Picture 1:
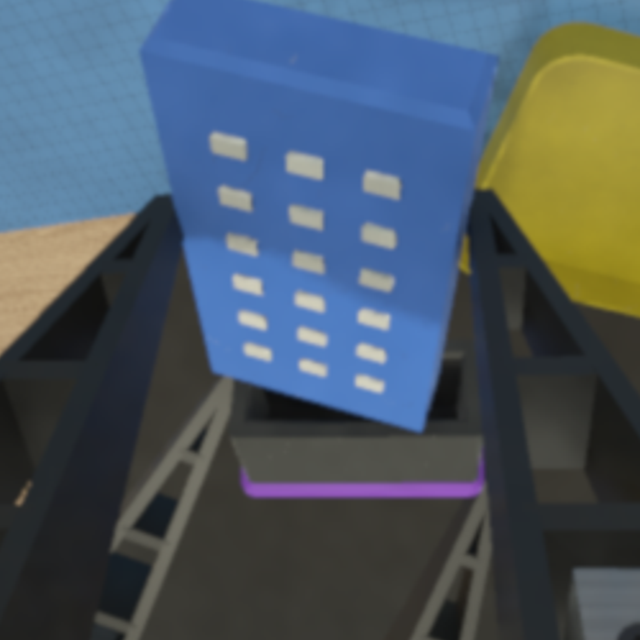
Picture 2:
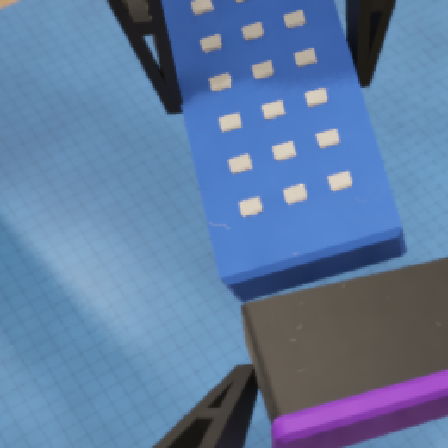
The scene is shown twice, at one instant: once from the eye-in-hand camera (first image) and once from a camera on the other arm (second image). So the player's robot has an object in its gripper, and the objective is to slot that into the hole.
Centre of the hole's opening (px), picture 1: [356, 387]
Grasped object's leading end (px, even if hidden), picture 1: [325, 375]
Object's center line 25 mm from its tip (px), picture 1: [324, 314]
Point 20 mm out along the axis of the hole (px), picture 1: [350, 342]
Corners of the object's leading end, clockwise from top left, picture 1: [241, 328], [428, 381], [415, 426], [222, 370]
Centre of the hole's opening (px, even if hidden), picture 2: [351, 299]
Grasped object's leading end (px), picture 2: [318, 270]
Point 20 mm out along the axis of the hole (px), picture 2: [326, 228]
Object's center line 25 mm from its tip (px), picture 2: [295, 181]
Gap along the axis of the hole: 8.7 mm
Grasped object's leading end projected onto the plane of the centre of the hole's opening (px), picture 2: [329, 302]
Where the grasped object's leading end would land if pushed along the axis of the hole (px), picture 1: [329, 394]
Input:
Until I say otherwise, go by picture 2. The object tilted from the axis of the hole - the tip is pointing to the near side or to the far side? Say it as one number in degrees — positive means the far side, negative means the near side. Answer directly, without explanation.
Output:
-1
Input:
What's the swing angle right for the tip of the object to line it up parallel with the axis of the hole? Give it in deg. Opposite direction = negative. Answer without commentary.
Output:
4
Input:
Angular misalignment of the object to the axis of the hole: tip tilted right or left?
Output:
Left
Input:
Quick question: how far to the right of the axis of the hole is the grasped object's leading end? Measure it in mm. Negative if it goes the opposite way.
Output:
-5.3
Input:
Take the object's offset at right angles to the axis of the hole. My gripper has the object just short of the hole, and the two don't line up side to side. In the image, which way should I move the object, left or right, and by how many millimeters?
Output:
Right, 5.3 mm
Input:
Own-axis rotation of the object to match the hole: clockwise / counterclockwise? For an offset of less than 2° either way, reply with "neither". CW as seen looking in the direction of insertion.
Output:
Counterclockwise
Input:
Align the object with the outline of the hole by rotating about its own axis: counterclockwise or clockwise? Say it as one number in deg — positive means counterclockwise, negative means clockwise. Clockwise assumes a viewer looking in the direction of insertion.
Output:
16
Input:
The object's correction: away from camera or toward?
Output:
Away from the camera.
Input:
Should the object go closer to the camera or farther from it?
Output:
Farther
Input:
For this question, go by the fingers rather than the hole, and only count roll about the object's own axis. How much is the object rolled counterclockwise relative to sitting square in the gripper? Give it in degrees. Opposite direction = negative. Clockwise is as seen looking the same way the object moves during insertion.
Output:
-16
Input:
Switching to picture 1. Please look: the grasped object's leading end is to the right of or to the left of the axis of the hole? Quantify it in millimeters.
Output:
5.9 mm left
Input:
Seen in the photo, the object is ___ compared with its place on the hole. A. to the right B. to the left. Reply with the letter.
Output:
B
